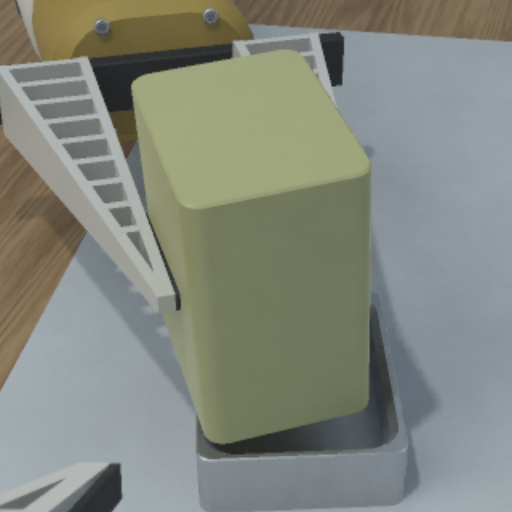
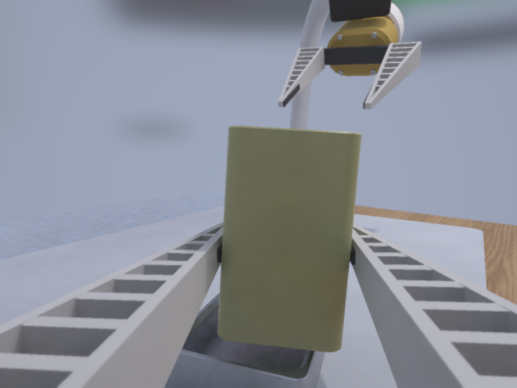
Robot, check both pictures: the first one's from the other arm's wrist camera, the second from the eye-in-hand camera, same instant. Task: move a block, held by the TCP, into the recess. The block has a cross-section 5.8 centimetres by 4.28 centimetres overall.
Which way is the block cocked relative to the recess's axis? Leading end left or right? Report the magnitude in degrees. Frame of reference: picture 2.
left, 3 degrees
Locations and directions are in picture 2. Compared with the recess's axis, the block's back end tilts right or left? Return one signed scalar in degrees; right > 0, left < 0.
+3
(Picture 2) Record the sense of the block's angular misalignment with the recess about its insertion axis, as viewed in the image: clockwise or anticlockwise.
anticlockwise
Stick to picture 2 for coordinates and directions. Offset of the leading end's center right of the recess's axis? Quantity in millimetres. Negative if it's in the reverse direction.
+8.5
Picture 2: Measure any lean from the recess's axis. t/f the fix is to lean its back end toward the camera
true
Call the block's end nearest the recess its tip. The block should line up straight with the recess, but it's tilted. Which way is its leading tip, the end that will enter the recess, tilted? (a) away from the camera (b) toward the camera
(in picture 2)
b
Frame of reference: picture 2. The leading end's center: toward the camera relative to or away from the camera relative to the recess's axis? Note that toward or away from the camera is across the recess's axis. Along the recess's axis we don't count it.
toward
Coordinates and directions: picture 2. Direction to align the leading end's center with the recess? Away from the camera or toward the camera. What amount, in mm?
away, 3.1 mm
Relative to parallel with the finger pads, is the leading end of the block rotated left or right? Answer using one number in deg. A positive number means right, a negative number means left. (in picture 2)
-4
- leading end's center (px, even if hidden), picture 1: [260, 355]
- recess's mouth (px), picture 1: [294, 368]
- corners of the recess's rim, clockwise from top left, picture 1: [208, 304], [367, 298], [393, 442], [210, 449]
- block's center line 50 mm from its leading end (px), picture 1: [250, 198]
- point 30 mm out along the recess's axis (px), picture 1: [295, 276]
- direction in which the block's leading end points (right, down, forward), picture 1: [0.04, 0.73, 0.68]
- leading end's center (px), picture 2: [280, 309]
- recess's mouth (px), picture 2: [260, 315]
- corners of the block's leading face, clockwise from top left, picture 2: [241, 280], [325, 288], [341, 354], [216, 339]
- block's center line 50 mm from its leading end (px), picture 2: [289, 189]
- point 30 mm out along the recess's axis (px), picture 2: [261, 247]
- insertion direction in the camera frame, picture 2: [-0.01, 0.99, 0.15]
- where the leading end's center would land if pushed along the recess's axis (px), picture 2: [280, 319]
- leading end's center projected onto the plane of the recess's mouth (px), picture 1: [261, 368]
